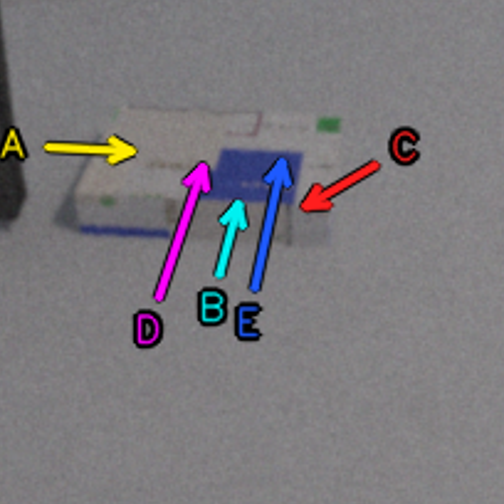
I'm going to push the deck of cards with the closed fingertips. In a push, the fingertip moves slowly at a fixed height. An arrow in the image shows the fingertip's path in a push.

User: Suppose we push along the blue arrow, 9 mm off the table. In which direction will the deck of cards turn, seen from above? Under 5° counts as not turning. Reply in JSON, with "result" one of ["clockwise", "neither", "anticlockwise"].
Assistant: {"result": "anticlockwise"}
